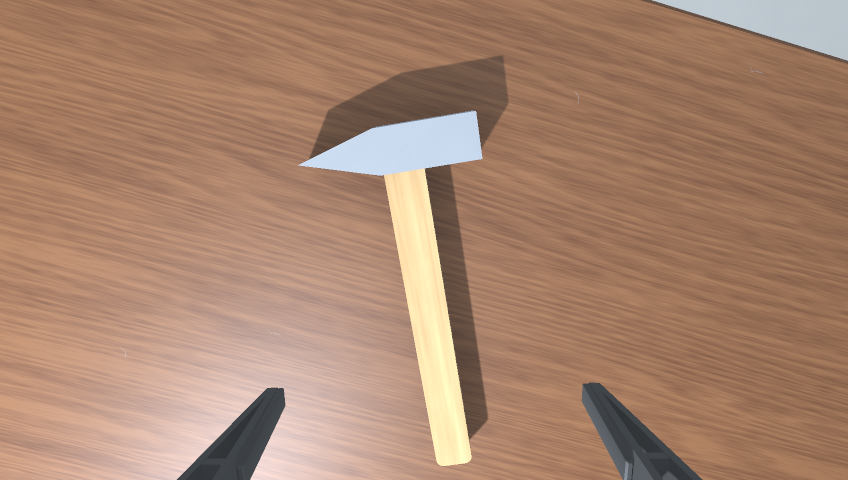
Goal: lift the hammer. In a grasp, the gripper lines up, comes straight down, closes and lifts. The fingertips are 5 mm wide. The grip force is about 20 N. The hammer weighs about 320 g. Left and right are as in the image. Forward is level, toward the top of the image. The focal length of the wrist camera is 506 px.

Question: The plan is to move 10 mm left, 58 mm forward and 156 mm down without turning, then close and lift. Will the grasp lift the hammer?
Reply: No.

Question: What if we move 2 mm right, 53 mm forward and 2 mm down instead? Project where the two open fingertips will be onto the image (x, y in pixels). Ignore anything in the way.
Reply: (279, 171) and (608, 164)

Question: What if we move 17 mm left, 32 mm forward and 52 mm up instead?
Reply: (11, 395) and (589, 387)

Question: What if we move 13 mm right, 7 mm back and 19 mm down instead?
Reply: (354, 381) and (608, 377)

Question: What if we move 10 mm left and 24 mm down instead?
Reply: (274, 348) and (521, 344)

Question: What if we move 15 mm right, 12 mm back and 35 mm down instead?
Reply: (366, 370) and (594, 366)

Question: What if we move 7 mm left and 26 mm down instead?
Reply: (284, 346) and (529, 342)
